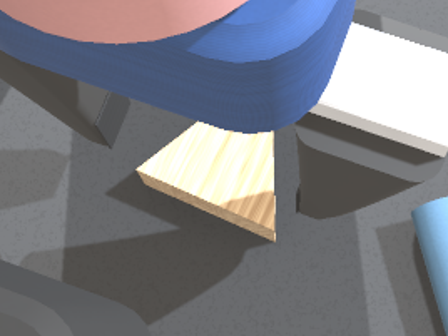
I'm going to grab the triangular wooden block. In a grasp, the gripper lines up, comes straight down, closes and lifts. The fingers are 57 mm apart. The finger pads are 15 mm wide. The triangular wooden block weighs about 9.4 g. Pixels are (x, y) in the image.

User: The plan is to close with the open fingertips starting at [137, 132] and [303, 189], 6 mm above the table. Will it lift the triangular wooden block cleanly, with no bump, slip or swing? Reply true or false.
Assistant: true
